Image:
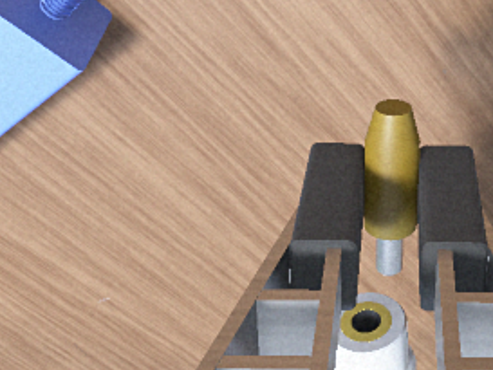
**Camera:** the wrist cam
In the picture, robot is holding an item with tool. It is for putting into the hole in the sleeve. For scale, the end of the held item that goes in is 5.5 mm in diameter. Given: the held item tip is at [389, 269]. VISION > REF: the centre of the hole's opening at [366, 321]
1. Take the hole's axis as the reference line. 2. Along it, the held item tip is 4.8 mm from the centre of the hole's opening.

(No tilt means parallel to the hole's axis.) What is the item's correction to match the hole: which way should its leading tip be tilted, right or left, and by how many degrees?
Right, 4 degrees
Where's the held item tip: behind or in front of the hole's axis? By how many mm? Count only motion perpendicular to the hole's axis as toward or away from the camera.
8.5 mm behind
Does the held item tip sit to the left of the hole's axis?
No
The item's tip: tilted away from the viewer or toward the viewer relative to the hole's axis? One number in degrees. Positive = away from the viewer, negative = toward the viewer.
-6
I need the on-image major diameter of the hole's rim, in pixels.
30
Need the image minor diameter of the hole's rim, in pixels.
23
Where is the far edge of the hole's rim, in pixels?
[365, 309]
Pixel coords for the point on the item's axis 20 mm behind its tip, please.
[391, 185]
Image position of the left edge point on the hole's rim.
[350, 322]
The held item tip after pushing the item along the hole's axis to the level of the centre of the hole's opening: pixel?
[390, 286]
